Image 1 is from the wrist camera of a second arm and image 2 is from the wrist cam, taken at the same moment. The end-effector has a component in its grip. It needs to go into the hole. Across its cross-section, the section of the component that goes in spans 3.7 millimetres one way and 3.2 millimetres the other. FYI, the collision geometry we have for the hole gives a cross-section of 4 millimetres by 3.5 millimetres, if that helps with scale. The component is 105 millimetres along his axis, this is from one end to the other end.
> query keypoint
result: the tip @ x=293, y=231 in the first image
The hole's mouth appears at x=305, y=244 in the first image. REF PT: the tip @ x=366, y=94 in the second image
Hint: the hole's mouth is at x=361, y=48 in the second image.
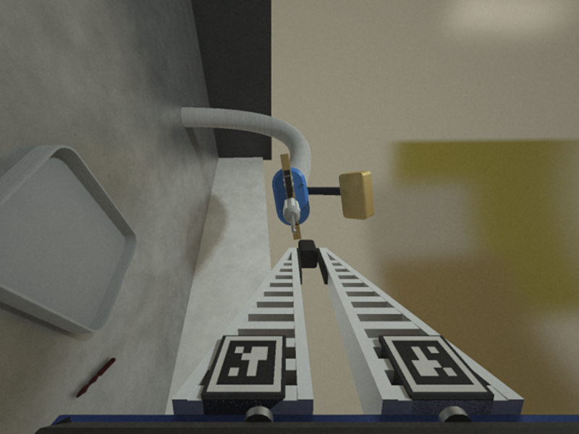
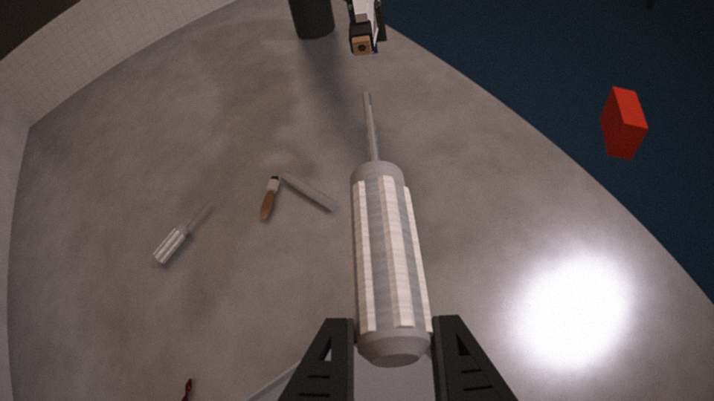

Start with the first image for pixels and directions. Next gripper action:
Swing the component's tail end 2° away from the camera, pivoting on its tip. Move the component 7.3 mm right and 1.3 mm away from the camera. Then slide it straight in.
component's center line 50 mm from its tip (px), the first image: x=291, y=215
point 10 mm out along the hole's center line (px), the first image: x=304, y=239
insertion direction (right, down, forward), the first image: [0.00, 0.20, -0.98]
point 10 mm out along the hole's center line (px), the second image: x=362, y=57
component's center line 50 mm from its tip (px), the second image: x=376, y=183
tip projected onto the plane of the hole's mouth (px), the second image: x=364, y=62
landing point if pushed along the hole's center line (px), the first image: x=294, y=244
